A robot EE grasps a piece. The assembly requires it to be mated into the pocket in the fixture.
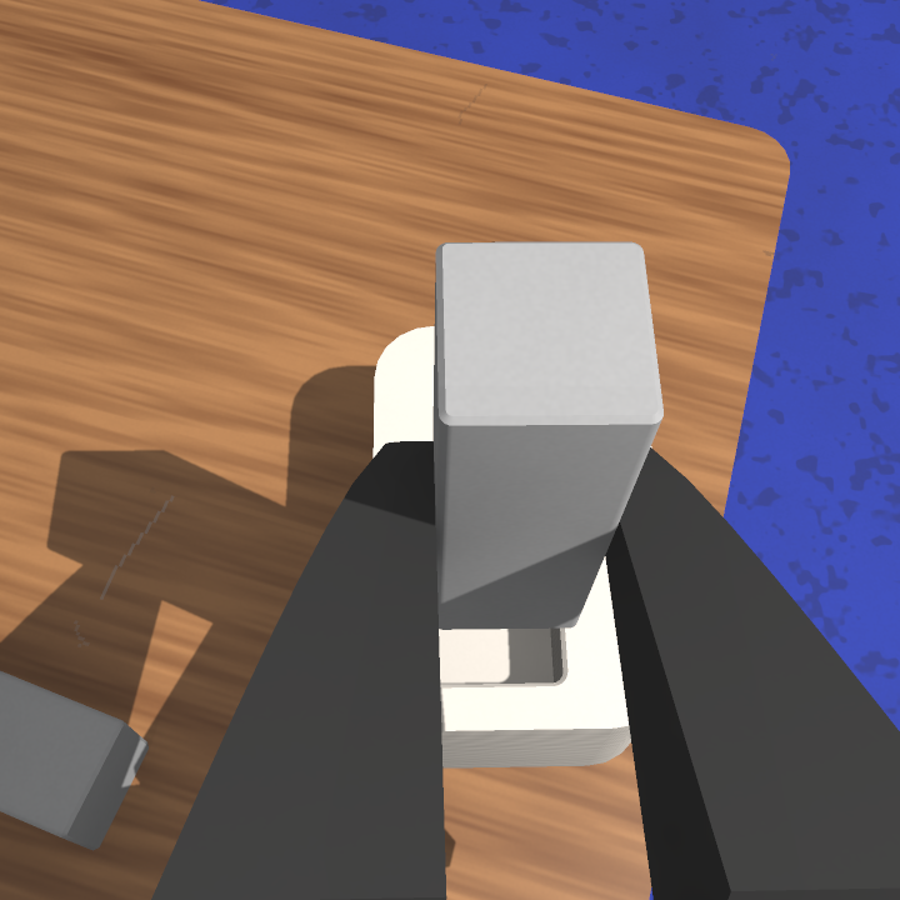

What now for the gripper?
It's lined up and straight, so push it straight in.
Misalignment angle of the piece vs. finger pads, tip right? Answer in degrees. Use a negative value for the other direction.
-0.1
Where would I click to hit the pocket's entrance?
x=495, y=618
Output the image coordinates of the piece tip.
x=502, y=562
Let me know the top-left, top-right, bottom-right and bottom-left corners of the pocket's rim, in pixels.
x=429, y=558, x=555, y=556, x=564, y=681, x=430, y=683
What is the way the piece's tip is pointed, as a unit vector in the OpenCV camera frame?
[-0.02, 0.45, 0.89]
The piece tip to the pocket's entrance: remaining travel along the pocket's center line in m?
0.028 m
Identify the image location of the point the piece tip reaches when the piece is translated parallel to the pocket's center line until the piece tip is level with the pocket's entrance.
x=492, y=618
